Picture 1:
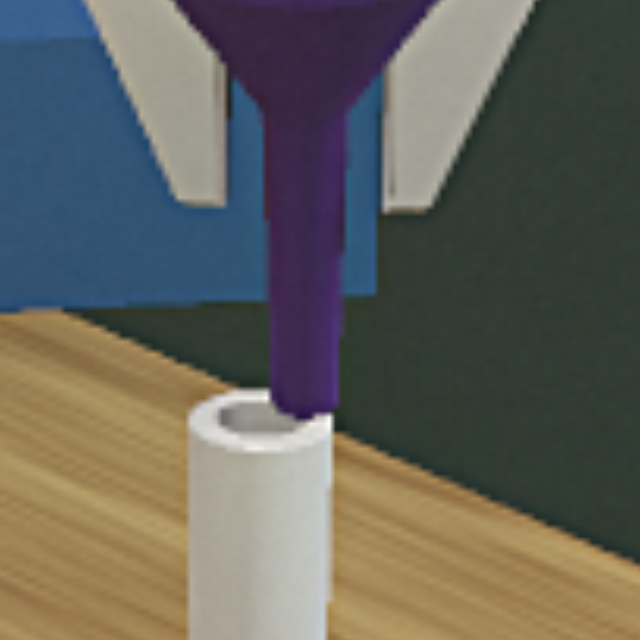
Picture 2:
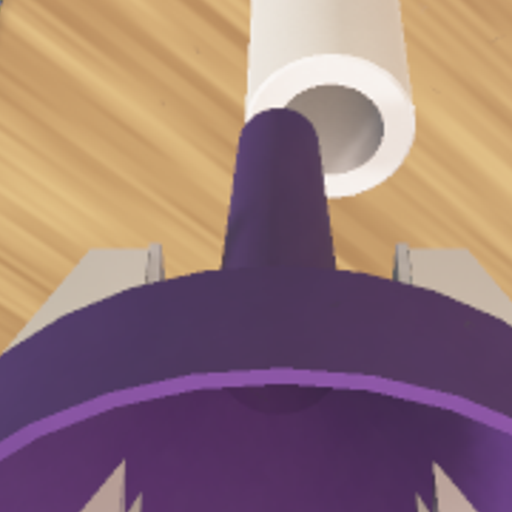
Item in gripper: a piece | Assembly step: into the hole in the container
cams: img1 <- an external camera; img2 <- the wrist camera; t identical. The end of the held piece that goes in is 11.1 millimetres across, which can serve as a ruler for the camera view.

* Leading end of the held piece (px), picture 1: (304, 400)
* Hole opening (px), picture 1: (261, 418)
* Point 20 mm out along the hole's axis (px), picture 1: (263, 279)
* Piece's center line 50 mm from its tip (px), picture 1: (305, 76)
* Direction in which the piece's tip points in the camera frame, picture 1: [0.01, 0.79, 0.61]
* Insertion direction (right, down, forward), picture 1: [-0.01, 0.90, 0.44]
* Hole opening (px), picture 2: (330, 130)
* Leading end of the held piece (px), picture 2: (278, 145)
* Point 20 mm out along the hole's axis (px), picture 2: (334, 240)
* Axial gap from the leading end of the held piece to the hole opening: 2.9 mm
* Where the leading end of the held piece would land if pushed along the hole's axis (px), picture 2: (278, 131)
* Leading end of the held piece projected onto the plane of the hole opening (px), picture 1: (304, 419)
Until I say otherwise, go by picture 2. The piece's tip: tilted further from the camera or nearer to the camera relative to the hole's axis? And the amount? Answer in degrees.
Further, 11°
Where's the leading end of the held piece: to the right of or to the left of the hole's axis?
Left
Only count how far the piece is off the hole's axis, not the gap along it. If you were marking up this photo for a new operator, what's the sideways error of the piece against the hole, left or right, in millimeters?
Left, 5.7 mm
